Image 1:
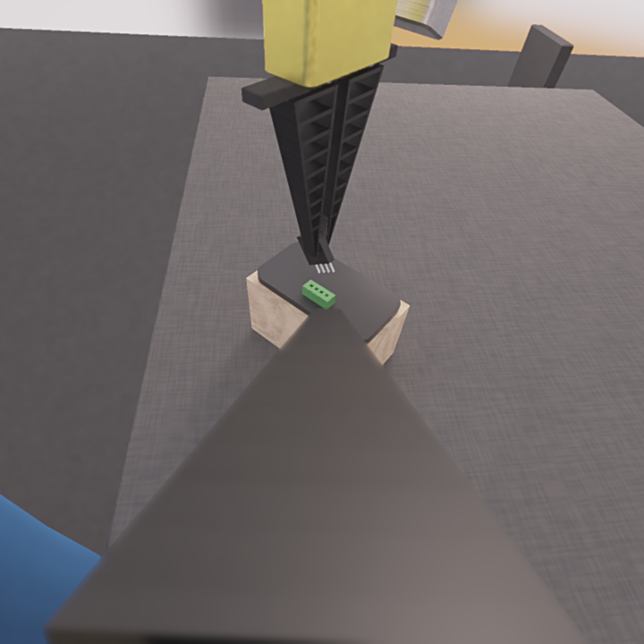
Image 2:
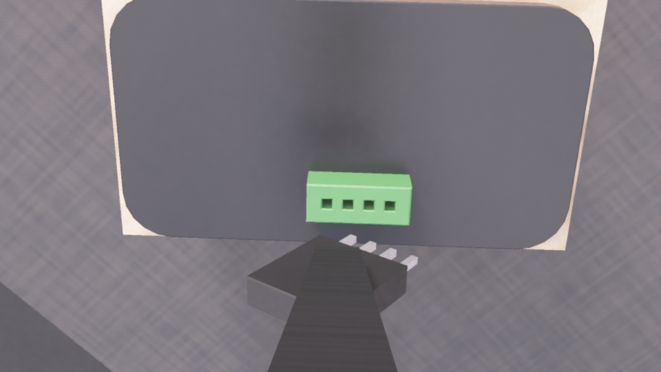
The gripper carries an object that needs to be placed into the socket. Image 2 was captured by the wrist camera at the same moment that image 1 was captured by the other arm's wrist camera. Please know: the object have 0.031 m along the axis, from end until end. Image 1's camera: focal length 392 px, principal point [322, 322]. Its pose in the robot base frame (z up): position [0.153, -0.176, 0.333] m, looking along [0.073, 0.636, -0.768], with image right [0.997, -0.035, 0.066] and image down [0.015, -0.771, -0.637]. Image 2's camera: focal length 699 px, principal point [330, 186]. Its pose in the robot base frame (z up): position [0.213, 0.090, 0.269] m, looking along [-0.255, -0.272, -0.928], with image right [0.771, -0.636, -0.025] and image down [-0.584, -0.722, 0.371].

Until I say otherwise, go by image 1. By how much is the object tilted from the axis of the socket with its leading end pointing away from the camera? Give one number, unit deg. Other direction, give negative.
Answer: -22
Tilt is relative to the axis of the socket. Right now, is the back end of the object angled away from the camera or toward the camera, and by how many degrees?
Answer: Away from the camera, 22 degrees
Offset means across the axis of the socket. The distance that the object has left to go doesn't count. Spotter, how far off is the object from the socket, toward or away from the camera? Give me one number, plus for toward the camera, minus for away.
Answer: +2.9 mm
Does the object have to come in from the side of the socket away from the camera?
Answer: No
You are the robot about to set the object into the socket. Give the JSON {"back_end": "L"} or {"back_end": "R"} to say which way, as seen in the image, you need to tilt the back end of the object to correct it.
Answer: {"back_end": "R"}
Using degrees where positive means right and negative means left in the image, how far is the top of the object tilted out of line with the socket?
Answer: -28°
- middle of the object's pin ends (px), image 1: [325, 272]
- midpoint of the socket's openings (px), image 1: [319, 290]
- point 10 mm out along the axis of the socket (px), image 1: [319, 281]
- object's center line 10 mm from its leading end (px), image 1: [320, 260]
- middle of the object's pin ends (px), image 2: [383, 248]
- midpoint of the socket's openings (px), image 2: [358, 205]
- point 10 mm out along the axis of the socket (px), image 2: [359, 222]
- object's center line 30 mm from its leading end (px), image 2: [293, 307]
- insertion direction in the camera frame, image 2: [0.03, -0.37, 0.93]
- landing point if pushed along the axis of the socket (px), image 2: [378, 206]
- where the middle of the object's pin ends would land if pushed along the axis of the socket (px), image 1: [323, 293]
